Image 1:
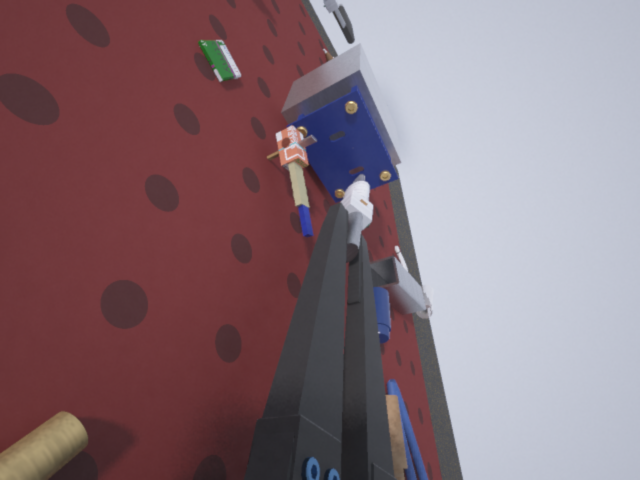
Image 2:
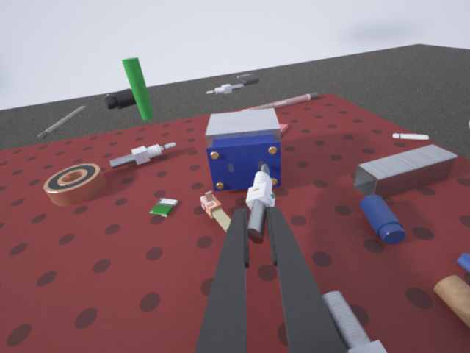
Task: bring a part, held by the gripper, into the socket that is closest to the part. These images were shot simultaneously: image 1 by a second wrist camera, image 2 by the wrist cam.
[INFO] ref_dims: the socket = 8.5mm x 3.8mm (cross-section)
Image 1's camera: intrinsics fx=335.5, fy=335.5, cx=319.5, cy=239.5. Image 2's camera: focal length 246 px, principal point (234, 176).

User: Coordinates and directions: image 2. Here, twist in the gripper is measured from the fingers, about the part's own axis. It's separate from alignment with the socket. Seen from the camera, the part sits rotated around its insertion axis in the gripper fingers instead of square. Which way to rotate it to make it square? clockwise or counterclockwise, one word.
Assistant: clockwise
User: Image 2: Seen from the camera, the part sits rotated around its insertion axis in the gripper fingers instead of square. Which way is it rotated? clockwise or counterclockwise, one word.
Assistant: counterclockwise
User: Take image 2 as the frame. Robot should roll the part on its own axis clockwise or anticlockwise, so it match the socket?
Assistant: clockwise
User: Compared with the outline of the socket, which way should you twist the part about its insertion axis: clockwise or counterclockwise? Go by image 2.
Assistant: Twist it clockwise.
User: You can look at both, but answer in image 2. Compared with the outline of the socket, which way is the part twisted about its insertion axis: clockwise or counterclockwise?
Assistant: It's twisted counterclockwise.
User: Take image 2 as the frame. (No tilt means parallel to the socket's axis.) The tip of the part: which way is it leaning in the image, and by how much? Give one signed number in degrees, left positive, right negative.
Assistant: -10°
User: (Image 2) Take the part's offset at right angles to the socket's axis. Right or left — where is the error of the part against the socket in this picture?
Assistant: Right
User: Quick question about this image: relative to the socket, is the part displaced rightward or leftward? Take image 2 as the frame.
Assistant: It's displaced rightward.
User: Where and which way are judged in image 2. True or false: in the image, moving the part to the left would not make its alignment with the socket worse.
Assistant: True
